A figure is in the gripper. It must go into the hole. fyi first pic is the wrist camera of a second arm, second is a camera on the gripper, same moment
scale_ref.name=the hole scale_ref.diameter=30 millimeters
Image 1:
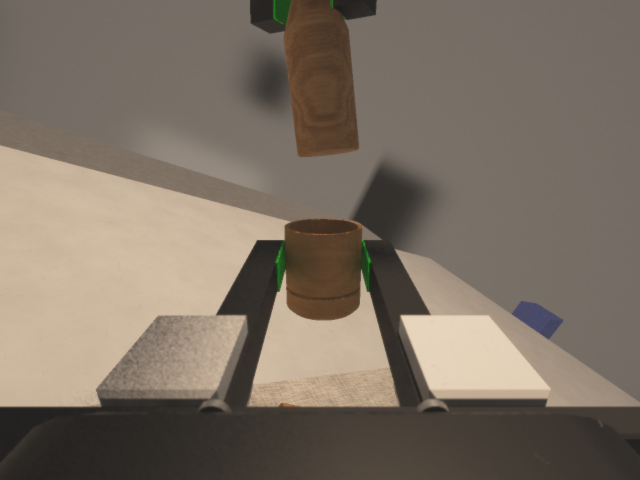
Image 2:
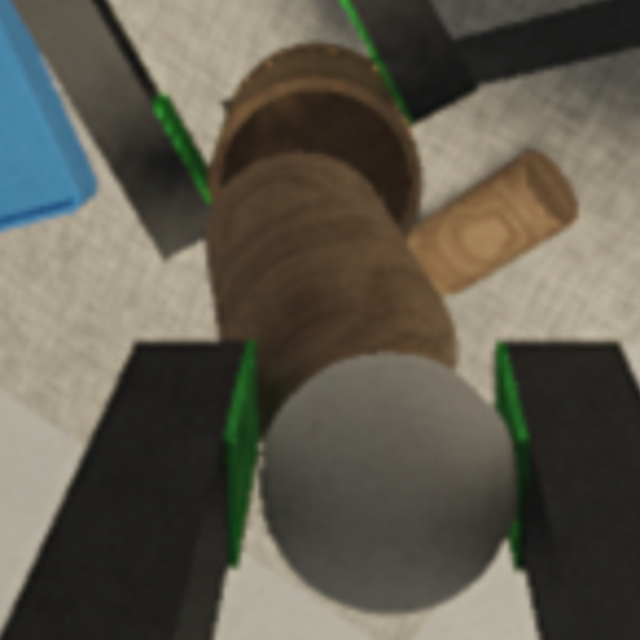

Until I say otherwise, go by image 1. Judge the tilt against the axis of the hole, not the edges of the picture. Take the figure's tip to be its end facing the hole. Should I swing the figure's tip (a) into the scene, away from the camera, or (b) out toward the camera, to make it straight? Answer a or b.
a
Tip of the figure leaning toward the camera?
Yes
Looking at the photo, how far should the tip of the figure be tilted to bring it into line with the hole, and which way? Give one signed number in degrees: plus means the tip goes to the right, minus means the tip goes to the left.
-6.4°
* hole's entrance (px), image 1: (323, 225)
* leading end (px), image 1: (328, 153)
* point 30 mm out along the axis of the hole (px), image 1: (323, 154)
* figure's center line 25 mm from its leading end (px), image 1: (321, 87)
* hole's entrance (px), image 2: (315, 184)
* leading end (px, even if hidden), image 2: (296, 241)
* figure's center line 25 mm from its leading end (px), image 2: (320, 303)
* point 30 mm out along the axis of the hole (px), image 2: (313, 239)
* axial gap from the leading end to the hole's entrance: 30 mm
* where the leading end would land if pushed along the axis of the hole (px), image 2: (300, 185)
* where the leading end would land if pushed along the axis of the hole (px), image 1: (328, 226)
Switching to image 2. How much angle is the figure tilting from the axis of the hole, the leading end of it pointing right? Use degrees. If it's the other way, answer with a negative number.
-7.5
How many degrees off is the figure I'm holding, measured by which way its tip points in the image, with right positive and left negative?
-7.5°
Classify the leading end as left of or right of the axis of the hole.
left
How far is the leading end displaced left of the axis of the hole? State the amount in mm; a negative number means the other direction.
2
